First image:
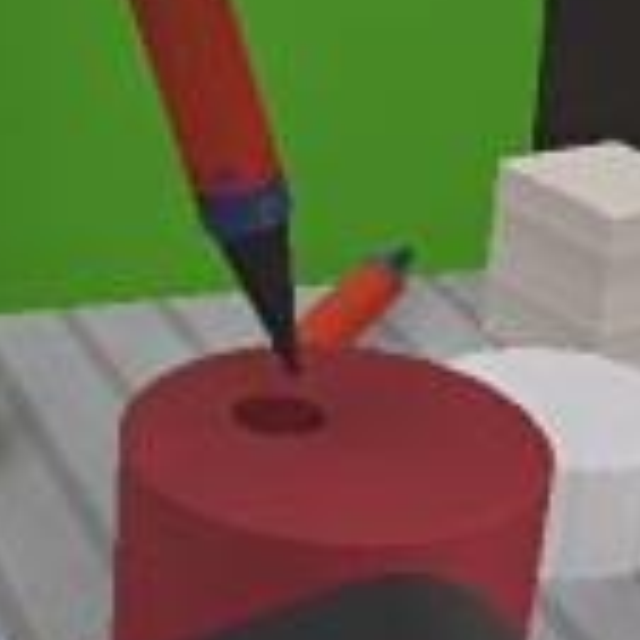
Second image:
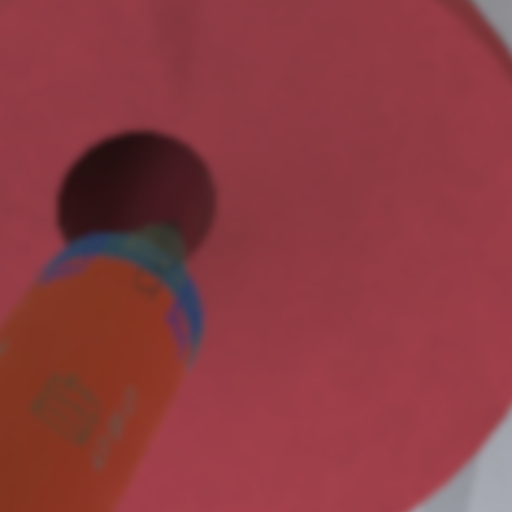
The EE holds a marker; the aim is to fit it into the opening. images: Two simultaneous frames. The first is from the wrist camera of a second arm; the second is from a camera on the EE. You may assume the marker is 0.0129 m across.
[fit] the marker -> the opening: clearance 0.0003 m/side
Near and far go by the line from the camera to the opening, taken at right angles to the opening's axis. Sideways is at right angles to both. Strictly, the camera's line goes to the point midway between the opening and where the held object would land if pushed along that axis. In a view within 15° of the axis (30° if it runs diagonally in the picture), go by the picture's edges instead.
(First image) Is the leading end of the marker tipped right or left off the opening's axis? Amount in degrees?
right, 18.2°
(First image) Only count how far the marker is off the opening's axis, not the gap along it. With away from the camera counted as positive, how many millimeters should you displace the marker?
-1.4 mm
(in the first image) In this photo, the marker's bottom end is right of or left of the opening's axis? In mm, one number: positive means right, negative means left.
+1.8
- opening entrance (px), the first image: (279, 415)
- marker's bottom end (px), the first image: (294, 374)
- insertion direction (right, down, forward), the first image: [0.02, 0.89, 0.46]
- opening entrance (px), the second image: (136, 206)
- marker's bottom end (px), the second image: (172, 227)
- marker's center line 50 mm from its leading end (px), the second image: (45, 430)
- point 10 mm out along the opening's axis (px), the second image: (151, 252)
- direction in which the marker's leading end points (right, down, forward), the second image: [0.31, -0.35, 0.89]
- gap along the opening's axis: 5.9 mm
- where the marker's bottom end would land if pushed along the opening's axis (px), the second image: (163, 201)
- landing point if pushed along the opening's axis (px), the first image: (291, 411)
